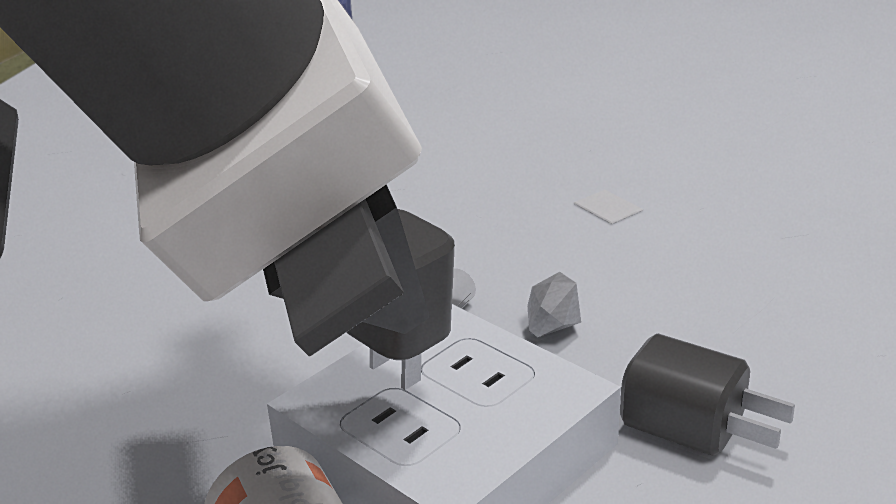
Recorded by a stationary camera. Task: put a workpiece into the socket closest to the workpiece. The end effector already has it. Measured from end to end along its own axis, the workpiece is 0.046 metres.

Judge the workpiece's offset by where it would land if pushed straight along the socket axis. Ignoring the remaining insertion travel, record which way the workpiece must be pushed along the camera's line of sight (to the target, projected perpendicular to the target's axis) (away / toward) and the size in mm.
Toward, 9 mm

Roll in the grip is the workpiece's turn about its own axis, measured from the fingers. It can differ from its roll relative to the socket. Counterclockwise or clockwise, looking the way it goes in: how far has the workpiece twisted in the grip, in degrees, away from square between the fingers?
counterclockwise, 31 degrees

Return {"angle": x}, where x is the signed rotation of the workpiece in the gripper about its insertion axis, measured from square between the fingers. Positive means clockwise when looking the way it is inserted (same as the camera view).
{"angle": -31}

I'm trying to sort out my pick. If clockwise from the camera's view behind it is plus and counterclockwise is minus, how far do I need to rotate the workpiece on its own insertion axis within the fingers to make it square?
31°

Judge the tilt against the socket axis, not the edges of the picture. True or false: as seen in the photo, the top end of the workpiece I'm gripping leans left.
False
